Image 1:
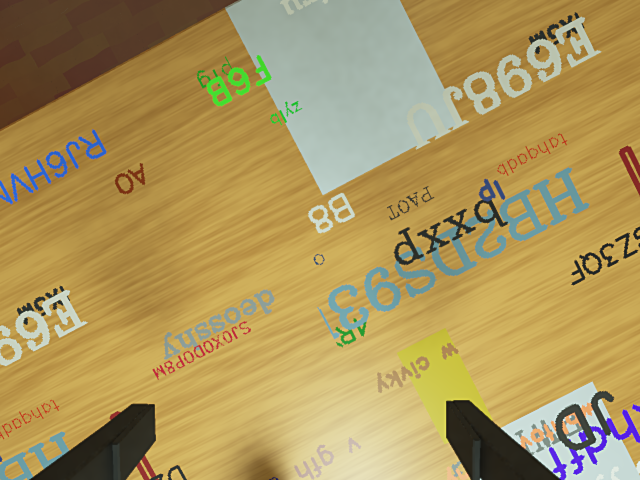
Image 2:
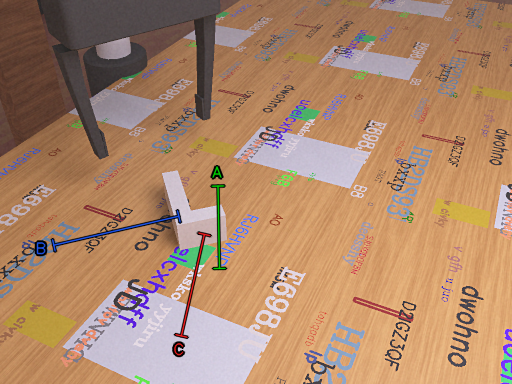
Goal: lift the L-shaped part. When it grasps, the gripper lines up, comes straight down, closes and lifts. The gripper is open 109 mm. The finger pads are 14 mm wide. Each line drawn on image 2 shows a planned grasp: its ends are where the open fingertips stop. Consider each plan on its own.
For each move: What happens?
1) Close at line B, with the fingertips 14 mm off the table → A finger hits the L-shaped part on the way in.
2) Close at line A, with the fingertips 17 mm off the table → It's held firmly, and lifts cleanly.
